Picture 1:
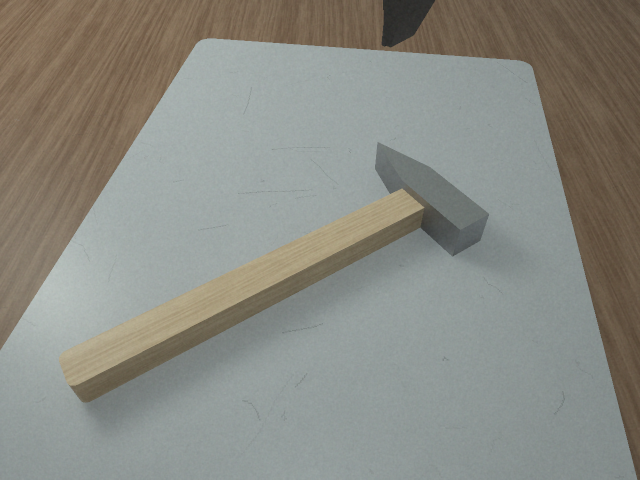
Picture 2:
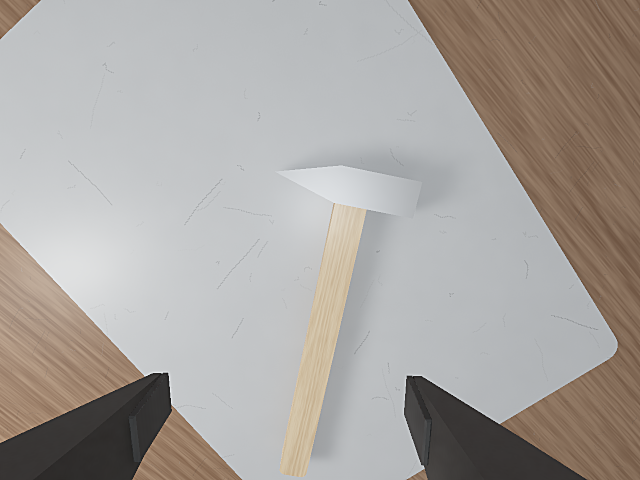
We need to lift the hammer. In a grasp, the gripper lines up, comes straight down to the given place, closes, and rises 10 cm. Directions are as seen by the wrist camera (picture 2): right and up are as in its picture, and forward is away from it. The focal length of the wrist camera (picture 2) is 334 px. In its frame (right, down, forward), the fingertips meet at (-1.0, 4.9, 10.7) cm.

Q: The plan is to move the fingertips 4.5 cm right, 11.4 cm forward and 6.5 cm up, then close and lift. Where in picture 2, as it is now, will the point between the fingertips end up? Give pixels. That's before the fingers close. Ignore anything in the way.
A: (371, 216)

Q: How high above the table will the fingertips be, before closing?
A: 1.4 cm

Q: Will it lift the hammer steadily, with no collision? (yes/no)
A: yes

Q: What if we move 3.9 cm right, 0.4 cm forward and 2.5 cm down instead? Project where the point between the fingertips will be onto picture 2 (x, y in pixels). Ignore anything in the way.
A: (406, 463)

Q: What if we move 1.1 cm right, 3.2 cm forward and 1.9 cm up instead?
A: (320, 311)

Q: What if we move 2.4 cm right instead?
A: (363, 393)
